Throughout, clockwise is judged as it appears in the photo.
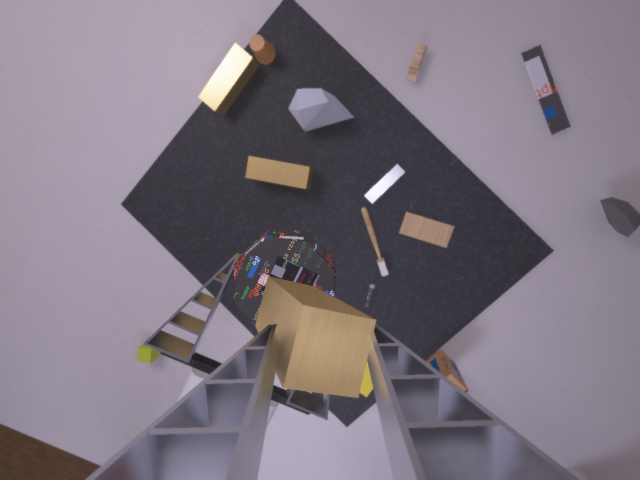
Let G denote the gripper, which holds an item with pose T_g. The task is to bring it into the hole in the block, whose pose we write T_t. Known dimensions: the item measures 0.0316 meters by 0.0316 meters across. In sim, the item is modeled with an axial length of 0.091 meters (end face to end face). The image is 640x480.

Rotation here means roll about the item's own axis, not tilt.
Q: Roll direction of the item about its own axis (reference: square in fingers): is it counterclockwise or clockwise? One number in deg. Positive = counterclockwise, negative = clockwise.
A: -16
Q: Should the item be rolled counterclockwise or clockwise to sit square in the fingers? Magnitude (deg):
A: counterclockwise, 16°
